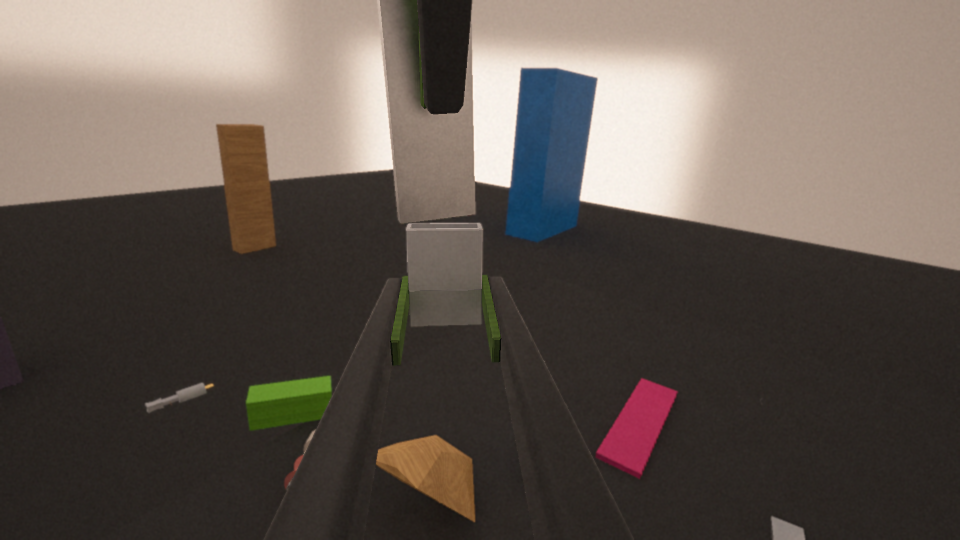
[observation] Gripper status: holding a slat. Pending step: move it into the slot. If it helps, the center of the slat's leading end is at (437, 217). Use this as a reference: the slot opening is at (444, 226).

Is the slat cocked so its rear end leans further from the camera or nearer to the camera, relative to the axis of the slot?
nearer

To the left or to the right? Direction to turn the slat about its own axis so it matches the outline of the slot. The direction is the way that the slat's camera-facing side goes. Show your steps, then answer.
Across its leading end, its midline runs from (399, 222) to (473, 213)
Matched to the slot, that would run from (398, 219) to (475, 216)
So it's rolled about 16° to the right
Answer: left

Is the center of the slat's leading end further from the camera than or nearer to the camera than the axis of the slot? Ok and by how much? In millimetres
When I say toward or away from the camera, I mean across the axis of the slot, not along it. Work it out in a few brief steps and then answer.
Leading end at (437, 217), slot at (444, 226)
Gap along the axis ≈ 10.0 mm
Pushed straight in, it lands at (438, 253)
Its miss has a component of 27.5 px nearer to the camera
Scale that way ≈ 0.93 px/mm
Offset = 27.5 / 0.93 = 29.6 mm
Answer: nearer, 29.6 mm
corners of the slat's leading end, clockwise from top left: (398, 220), (471, 211), (475, 214), (400, 224)
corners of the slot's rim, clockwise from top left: (411, 224), (477, 223), (478, 227), (410, 228)
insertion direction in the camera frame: [-0.01, 0.94, 0.35]
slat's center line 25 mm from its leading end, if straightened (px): (435, 117)
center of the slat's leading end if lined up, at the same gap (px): (444, 196)
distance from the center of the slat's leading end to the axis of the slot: 29.6 mm
